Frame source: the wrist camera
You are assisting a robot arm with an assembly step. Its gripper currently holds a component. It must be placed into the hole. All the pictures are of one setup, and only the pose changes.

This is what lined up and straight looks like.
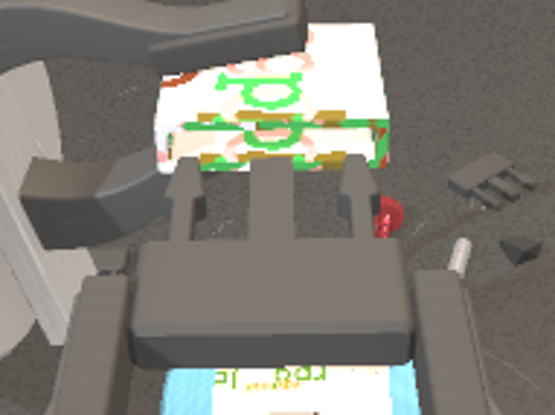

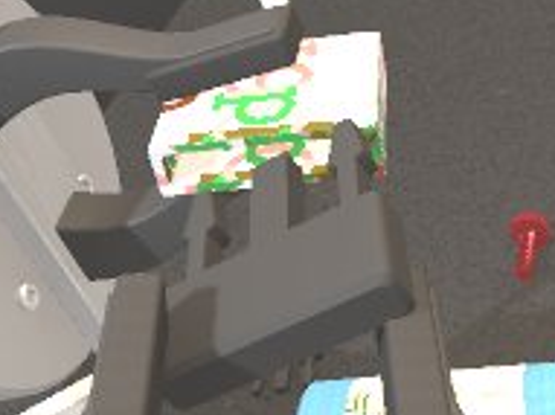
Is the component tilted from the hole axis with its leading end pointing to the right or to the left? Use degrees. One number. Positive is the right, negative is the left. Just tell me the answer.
-6
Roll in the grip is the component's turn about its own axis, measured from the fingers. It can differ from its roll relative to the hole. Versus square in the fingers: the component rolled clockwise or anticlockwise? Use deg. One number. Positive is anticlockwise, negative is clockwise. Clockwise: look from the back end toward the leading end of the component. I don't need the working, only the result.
32
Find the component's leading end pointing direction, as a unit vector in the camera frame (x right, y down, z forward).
[0.01, -0.54, 0.84]
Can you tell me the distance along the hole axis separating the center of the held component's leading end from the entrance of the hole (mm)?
3.6

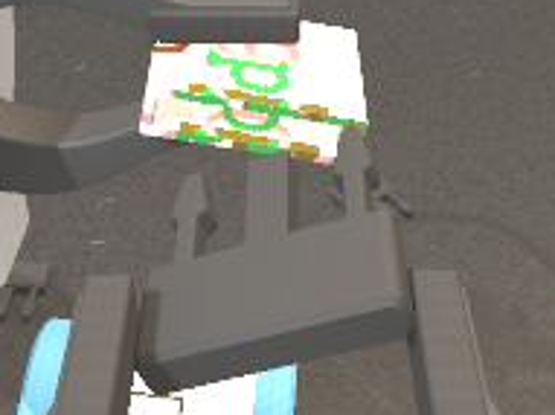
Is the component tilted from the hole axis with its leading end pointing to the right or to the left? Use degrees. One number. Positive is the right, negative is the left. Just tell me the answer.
1
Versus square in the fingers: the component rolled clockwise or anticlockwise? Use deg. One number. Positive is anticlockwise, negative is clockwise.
19
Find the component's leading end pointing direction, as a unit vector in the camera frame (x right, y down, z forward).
[0.02, -0.56, 0.83]
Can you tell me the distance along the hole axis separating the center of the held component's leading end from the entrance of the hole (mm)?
11.8

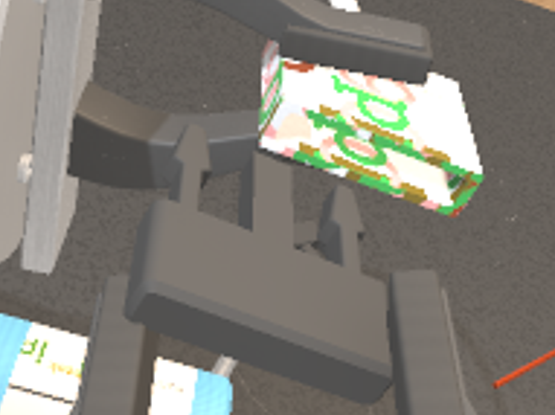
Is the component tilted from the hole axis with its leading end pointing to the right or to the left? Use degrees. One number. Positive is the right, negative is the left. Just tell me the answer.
0
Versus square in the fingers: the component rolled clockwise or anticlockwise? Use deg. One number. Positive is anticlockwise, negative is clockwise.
-29
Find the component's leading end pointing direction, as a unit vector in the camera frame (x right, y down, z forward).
[0.01, -0.54, 0.84]
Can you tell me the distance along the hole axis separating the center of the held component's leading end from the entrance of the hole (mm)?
9.0

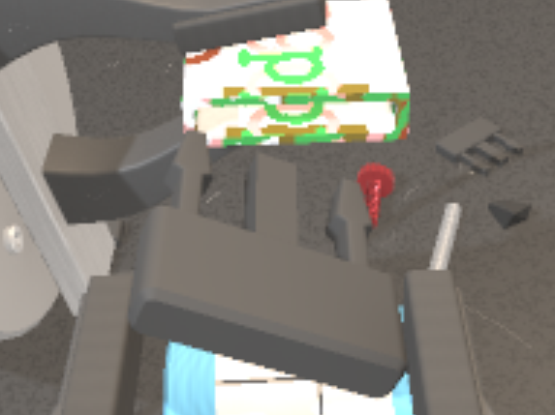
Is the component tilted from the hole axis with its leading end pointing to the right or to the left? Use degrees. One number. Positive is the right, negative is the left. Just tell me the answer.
2
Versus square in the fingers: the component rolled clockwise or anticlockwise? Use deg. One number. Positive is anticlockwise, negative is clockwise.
-24
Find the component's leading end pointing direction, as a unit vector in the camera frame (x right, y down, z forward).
[0.01, -0.54, 0.84]
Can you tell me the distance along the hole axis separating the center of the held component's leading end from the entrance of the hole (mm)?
11.0

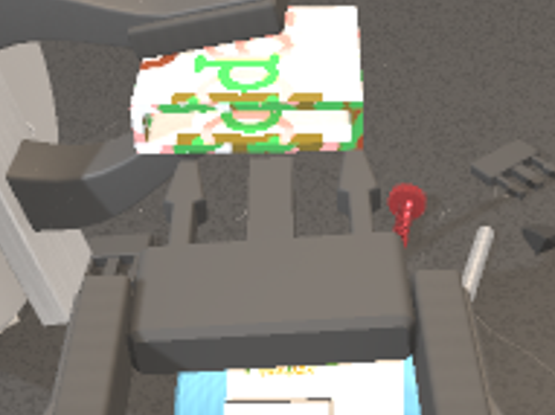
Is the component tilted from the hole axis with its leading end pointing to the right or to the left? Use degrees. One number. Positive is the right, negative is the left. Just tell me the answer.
-2
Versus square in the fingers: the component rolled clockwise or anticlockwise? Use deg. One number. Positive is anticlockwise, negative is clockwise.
4
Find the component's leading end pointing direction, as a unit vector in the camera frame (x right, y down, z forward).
[0.01, -0.54, 0.84]
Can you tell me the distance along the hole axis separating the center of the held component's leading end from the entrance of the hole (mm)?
7.0

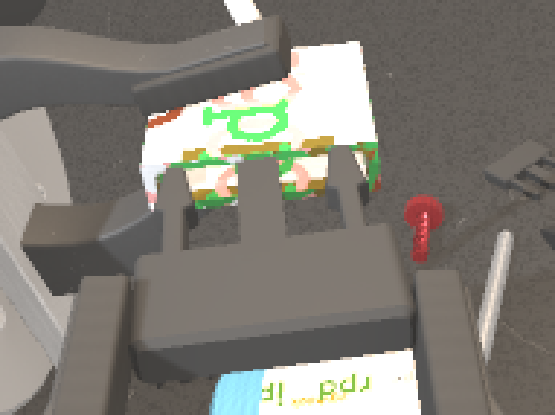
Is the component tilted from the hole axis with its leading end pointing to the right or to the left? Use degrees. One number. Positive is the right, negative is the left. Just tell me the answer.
-3
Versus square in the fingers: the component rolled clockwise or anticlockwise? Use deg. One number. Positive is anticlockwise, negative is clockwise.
5
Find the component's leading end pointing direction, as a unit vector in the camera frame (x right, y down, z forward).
[-0.06, -0.53, 0.85]
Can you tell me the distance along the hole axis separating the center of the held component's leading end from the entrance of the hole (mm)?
0.9

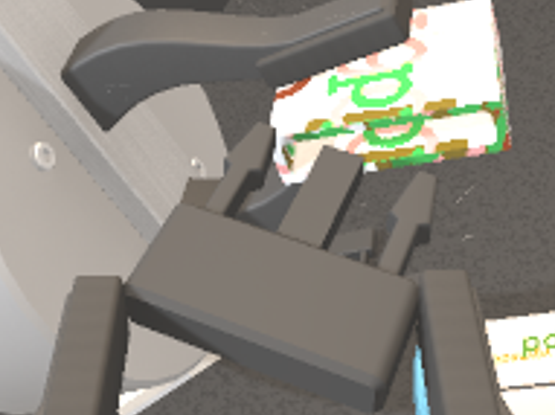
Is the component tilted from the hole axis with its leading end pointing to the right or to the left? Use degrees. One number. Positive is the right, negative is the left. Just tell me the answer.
16
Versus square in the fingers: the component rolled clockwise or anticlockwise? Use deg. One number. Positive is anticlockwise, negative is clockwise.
-2
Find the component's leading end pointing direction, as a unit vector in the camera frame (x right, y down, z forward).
[0.40, -0.60, 0.70]
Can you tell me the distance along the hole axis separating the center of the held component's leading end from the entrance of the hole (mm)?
6.1
